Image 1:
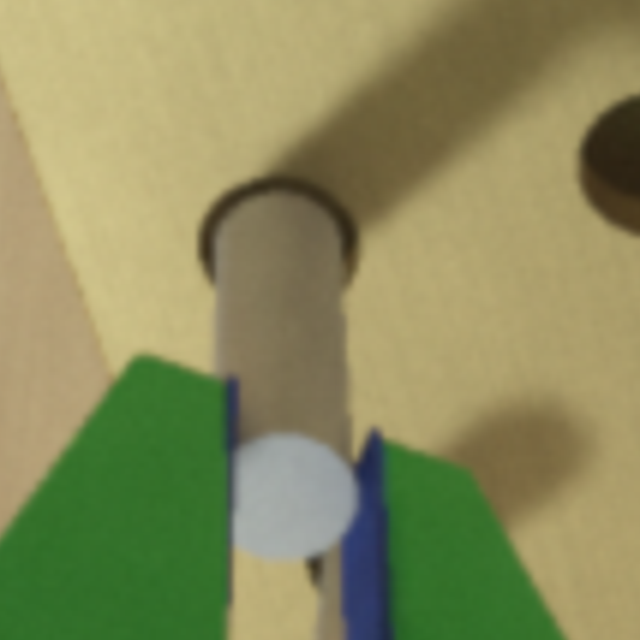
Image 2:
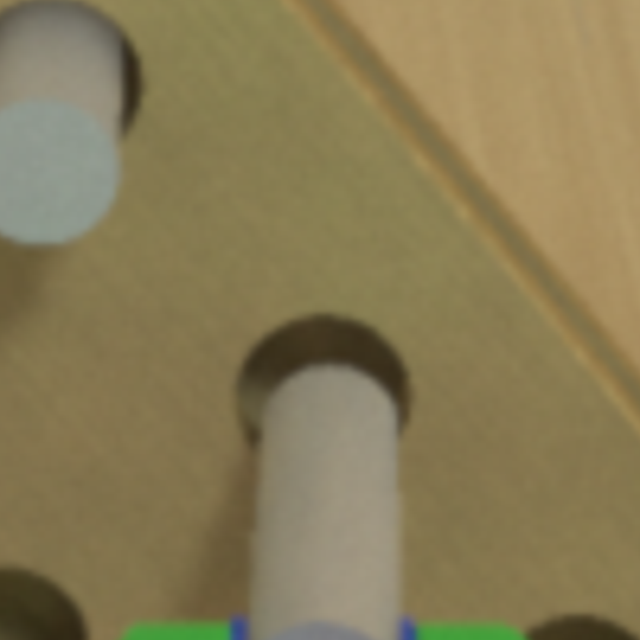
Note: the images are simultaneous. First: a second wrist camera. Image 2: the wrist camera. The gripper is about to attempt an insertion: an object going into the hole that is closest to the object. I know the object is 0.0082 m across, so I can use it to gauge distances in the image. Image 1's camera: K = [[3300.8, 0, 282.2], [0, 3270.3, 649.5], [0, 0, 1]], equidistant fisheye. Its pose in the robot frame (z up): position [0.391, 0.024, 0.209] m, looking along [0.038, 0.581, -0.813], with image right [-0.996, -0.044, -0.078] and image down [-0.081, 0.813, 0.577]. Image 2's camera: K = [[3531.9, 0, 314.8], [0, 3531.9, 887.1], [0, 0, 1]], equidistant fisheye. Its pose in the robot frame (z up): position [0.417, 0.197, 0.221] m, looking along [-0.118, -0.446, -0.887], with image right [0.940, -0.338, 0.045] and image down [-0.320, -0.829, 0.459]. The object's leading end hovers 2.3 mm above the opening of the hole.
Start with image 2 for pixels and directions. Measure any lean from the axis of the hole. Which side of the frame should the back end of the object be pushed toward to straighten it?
Right

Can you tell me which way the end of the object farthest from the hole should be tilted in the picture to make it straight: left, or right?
Right

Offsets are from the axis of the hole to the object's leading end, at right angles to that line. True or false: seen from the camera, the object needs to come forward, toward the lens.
True

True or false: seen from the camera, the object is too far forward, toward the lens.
False
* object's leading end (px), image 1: (278, 250)
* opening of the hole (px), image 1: (278, 248)
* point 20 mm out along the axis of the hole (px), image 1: (252, 404)
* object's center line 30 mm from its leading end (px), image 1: (282, 474)
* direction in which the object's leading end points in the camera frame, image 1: [-0.01, -0.53, 0.85]
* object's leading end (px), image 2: (329, 428)
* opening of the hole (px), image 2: (323, 398)
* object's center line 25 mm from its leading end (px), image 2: (323, 621)
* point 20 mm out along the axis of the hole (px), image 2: (339, 518)
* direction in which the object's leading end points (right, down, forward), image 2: [0.02, -0.53, 0.85]
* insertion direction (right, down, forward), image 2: [-0.04, -0.46, 0.89]
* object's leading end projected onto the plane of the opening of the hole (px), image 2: (327, 415)
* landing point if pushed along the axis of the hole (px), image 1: (281, 233)

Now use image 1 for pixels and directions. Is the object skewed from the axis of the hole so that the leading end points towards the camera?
no

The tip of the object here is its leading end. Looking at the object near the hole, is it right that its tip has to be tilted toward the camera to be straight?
Yes
